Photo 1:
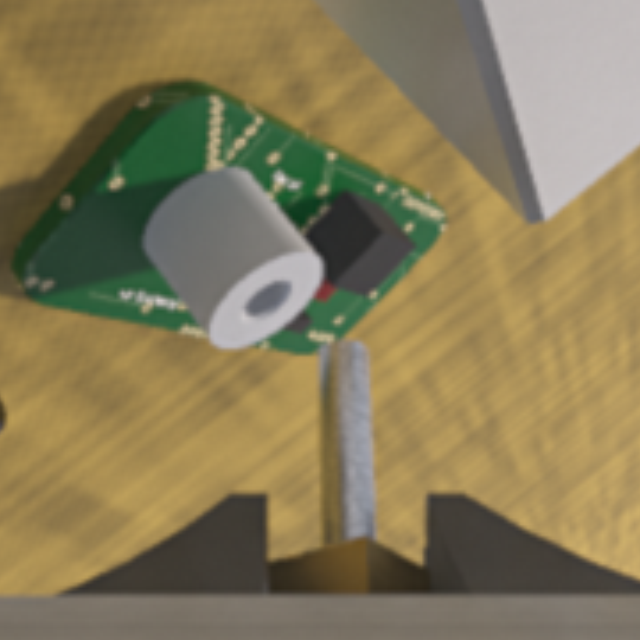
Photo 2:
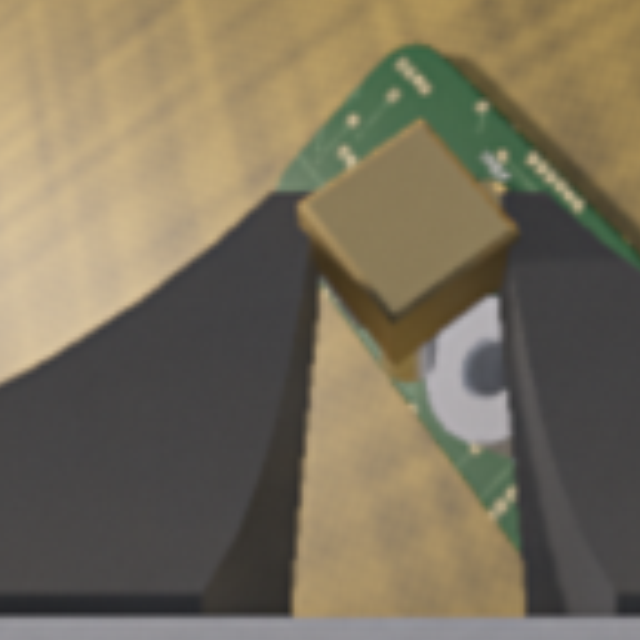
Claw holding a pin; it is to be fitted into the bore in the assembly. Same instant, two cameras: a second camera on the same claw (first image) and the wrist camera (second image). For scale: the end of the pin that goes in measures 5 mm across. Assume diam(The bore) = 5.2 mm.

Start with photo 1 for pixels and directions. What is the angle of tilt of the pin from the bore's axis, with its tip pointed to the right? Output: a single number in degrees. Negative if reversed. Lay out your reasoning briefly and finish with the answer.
Tip at (342, 352)
20 mm back along its center line: (348, 549)
If it were straight, that would be at (471, 513)
The difference has a component of 118.1 px to the left
At about 11.22 px/mm, that's 118.1 / 11.22 = 10.5 mm
Its tail end leans asin(10.5 / 20) = 32° that way, so its tip points to the right
=> 32

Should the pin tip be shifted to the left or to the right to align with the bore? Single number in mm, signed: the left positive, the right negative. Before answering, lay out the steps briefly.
Tip at (342, 352), bore at (266, 301)
Gap along the axis ≈ 9.4 mm
Pushed straight in, it lands at (288, 285)
Its miss has a component of 27.5 px to the right
Scale that way ≈ 9.94 px/mm
Offset = 27.5 / 9.94 = 2.8 mm
=> 2.8
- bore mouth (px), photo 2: (488, 368)
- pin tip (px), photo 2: (408, 355)
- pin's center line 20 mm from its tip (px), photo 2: (408, 276)
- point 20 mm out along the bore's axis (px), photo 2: (363, 309)
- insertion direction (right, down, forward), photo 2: [0.56, 0.37, 0.74]
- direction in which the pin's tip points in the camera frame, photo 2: [0.00, 0.45, 0.89]
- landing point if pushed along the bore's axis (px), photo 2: (464, 381)
